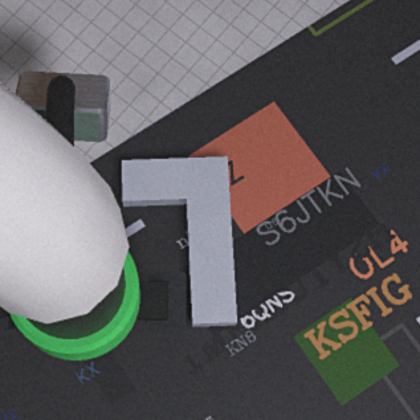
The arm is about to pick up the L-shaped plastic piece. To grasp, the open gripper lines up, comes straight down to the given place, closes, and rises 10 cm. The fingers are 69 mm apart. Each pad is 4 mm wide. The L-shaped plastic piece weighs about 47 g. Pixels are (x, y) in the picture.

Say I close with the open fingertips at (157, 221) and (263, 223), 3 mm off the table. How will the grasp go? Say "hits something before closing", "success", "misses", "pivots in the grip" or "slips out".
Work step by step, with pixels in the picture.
Way in: clear.
The fingers overlap it by 9 mm from their tips.
Width at the pads: 27 mm
Once gripped, the pads press on it head-on.
Weight: about 47 g
Center of mass: (194, 224), 11 mm horizontally from the middle of where it's gripped
The pads can hold that.
Answer: success
